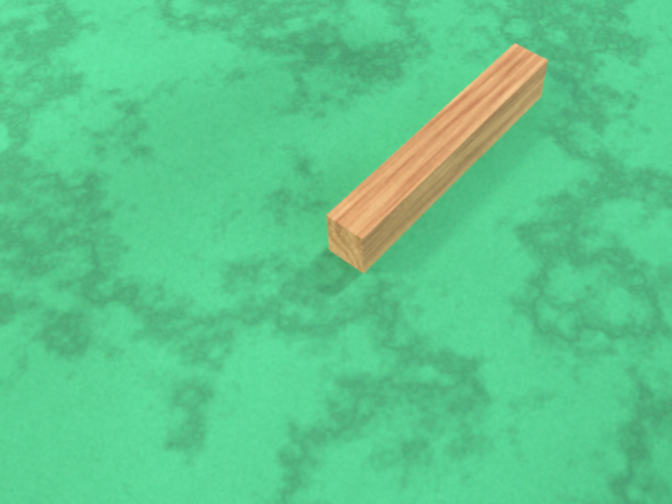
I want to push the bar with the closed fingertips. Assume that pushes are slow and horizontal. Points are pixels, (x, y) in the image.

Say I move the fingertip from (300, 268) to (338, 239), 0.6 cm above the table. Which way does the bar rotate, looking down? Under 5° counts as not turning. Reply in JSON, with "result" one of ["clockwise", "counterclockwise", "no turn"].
{"result": "no turn"}
